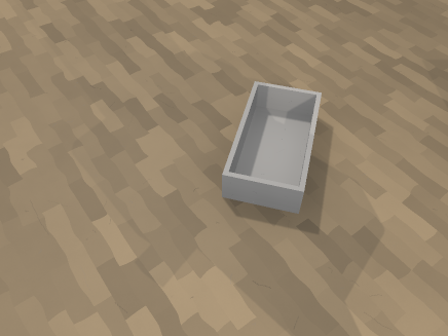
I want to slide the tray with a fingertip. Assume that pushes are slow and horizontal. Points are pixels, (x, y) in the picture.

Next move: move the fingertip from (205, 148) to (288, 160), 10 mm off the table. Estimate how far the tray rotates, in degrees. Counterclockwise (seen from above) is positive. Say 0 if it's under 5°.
30
